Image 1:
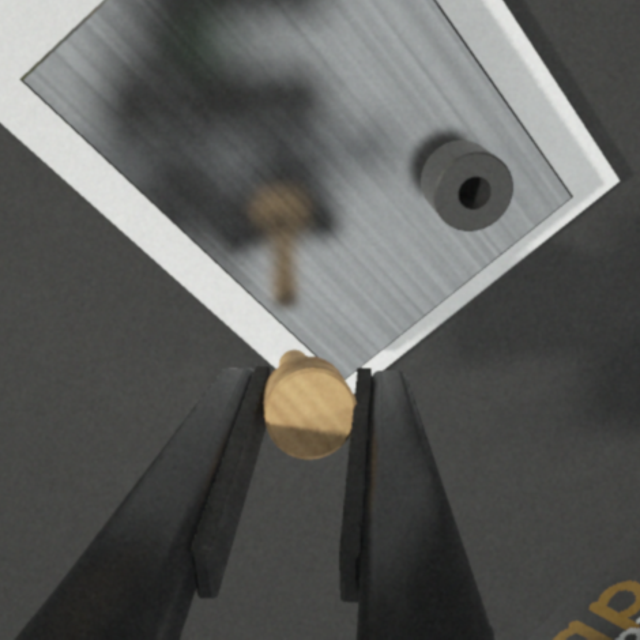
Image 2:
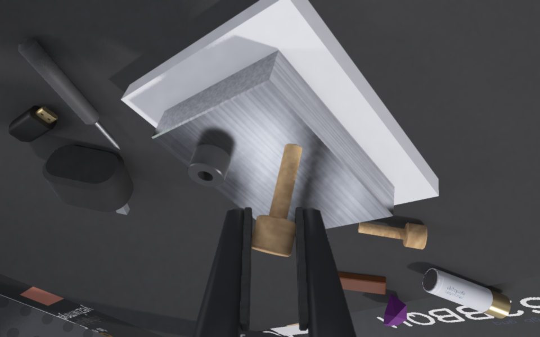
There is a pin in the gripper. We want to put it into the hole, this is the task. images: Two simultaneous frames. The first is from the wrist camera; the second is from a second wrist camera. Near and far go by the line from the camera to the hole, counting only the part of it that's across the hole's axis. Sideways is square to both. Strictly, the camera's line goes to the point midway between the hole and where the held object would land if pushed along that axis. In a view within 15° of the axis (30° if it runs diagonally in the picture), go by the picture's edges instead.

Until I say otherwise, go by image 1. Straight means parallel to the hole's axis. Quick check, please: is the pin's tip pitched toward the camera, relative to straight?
No
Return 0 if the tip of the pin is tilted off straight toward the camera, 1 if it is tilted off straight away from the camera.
1
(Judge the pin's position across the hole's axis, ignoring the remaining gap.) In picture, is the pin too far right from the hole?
No
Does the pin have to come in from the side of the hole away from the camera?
Yes
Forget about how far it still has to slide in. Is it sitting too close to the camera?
No
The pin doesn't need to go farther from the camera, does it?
No, it doesn't.
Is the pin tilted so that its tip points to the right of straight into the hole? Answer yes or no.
no
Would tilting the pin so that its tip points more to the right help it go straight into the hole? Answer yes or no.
yes
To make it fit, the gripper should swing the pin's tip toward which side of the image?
Right
